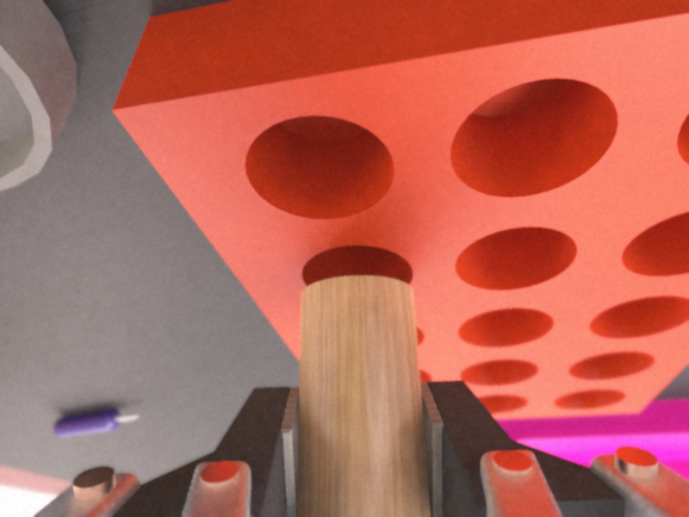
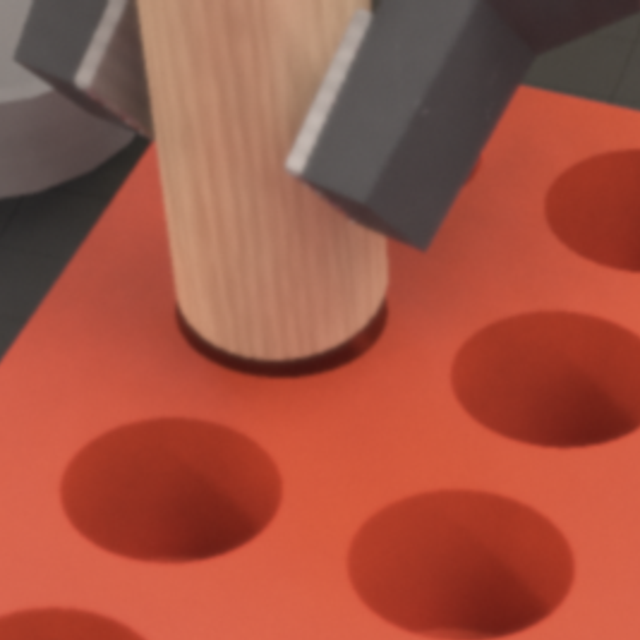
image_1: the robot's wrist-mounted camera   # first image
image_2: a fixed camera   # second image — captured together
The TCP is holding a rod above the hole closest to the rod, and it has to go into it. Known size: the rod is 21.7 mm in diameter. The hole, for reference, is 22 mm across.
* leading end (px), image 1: (357, 295)
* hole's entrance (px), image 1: (357, 276)
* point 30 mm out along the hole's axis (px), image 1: (357, 432)
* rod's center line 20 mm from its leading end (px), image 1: (360, 402)
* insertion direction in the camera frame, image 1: [0.01, -0.83, 0.55]
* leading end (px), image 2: (281, 278)
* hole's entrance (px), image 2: (281, 310)
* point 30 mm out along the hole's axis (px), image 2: (283, 66)
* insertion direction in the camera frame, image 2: [0.01, 0.69, 0.73]
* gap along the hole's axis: 4.2 mm
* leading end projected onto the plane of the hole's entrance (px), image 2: (281, 311)
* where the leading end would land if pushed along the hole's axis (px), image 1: (357, 276)

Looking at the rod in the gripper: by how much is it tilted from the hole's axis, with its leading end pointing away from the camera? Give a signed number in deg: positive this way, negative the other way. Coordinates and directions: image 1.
-10.7

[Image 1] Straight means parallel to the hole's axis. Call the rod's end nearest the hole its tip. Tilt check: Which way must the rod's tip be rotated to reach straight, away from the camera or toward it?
The tip must be rotated 10.7° away from the camera.

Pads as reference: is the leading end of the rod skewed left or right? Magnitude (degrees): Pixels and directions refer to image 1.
0.7° right

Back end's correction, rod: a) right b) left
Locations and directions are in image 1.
b

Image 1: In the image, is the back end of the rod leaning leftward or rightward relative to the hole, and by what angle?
Rightward, 1.6°

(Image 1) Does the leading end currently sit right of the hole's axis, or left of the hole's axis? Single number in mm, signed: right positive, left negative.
0.0
